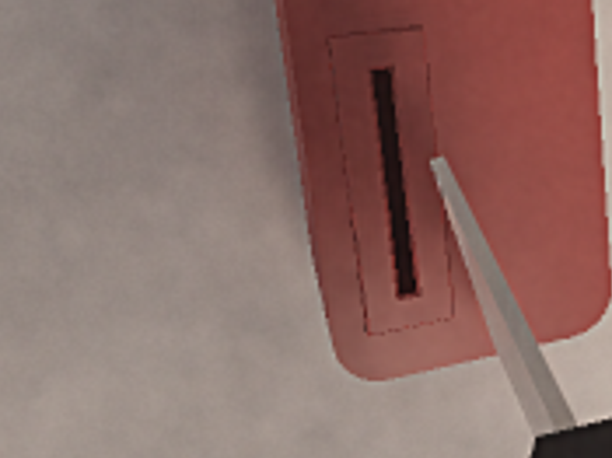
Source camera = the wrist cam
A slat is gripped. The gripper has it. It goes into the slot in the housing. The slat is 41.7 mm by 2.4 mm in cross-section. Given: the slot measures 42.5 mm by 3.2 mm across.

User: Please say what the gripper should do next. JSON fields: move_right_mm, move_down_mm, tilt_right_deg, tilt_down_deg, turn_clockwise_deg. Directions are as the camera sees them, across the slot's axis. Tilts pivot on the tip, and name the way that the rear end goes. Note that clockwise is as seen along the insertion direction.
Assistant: {"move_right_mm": -10.6, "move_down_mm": -10.4, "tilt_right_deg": -1, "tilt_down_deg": -13, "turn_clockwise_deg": 13}
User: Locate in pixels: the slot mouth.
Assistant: (395, 185)
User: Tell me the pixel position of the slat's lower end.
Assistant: (470, 255)
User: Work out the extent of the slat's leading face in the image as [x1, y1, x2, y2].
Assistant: [429, 155, 506, 345]
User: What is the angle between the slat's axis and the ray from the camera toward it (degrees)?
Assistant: 36 deg
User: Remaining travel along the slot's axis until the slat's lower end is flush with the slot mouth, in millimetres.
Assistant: 12.0 mm
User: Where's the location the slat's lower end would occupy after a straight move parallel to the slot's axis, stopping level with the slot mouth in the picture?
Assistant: (455, 234)
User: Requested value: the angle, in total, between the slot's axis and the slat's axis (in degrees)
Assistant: 13 deg
